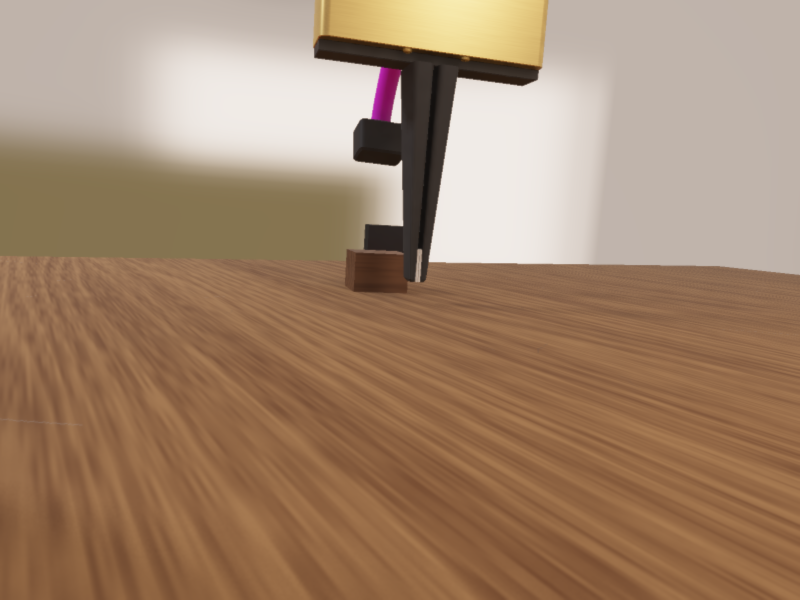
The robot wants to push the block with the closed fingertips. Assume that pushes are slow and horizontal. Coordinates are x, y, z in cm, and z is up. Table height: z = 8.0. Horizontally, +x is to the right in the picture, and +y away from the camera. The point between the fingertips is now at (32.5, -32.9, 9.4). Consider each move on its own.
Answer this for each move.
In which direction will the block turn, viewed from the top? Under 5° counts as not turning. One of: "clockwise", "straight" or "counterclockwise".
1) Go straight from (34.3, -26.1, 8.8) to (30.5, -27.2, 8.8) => straight
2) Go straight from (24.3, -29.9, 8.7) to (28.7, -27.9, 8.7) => straight
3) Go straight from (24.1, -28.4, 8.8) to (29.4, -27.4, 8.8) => straight
